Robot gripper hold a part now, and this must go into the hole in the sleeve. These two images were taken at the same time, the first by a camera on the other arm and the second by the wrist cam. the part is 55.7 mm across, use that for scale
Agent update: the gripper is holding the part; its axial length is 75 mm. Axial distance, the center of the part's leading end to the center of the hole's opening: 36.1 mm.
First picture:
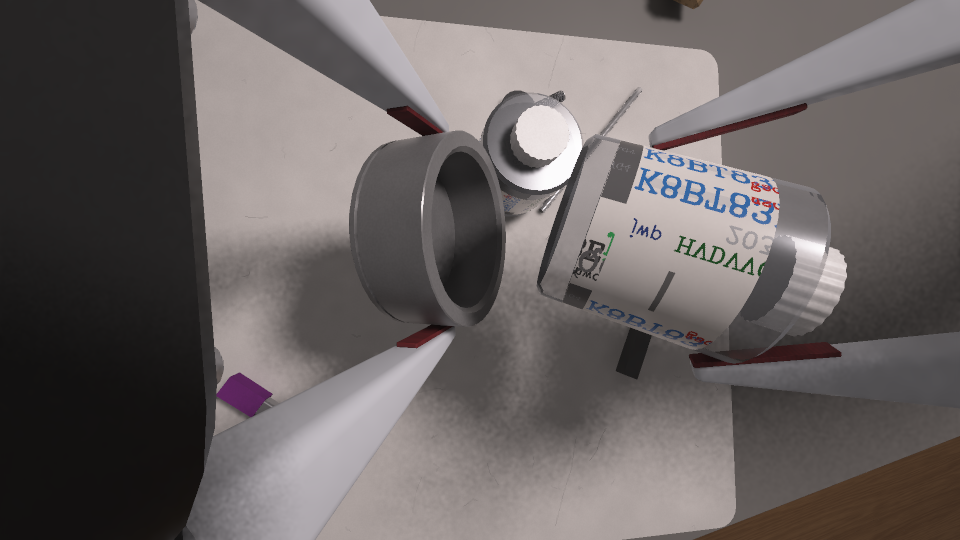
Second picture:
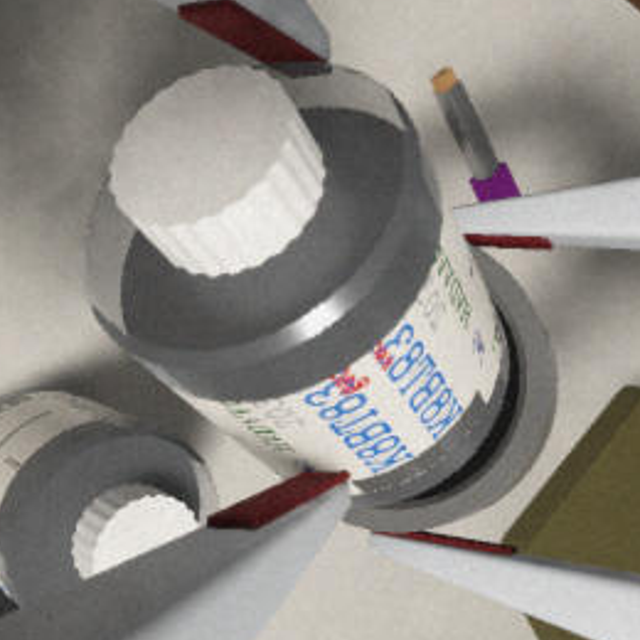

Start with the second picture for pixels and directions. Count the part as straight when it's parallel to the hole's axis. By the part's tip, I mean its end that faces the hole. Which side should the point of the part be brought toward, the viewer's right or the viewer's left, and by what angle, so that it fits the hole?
The viewer's left, 5°
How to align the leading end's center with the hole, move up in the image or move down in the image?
up
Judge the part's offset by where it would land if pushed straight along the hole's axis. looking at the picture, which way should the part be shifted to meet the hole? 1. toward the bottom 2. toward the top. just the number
2
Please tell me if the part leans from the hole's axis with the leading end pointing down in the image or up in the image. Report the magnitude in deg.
21° down
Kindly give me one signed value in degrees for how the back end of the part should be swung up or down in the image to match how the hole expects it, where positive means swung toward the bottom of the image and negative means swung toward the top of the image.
+21°
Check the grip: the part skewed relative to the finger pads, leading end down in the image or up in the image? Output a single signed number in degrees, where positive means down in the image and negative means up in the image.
31
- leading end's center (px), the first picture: (562, 216)
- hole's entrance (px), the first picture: (473, 231)
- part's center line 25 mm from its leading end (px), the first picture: (636, 239)
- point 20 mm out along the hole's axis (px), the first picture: (522, 228)
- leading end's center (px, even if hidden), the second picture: (377, 380)
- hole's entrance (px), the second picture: (394, 377)
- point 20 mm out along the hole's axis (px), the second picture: (373, 369)
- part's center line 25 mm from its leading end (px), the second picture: (333, 322)
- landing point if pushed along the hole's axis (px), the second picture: (415, 393)
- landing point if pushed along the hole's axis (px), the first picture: (467, 221)
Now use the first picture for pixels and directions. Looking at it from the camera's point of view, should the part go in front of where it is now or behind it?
behind
